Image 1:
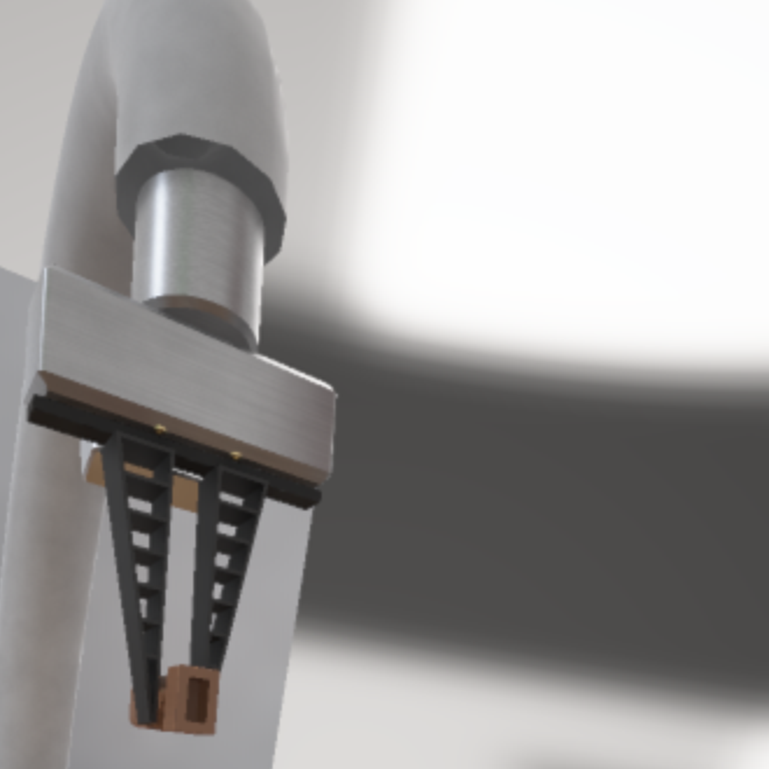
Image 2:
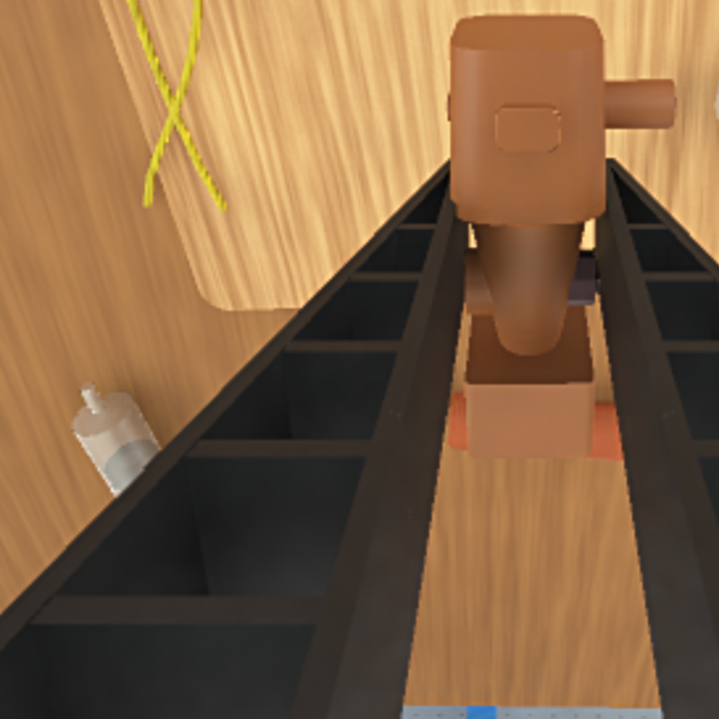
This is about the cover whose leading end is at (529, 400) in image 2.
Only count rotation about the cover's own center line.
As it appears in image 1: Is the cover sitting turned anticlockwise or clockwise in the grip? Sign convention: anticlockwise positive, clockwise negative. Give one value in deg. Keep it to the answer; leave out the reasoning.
0
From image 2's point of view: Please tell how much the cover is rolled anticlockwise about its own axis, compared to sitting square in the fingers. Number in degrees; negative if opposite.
0
